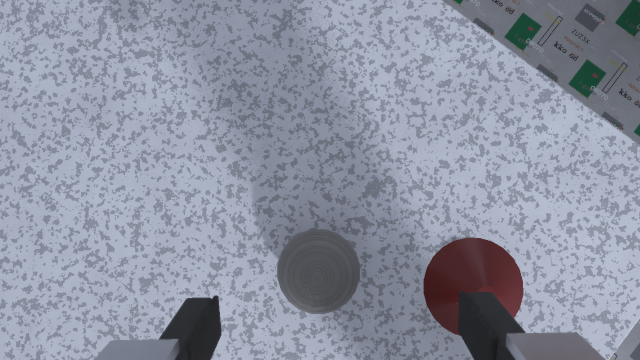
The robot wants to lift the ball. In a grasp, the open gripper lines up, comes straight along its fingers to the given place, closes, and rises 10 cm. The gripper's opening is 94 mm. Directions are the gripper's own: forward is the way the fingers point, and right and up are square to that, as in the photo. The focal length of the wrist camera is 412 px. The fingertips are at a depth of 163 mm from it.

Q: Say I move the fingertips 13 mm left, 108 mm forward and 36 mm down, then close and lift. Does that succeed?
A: Yes
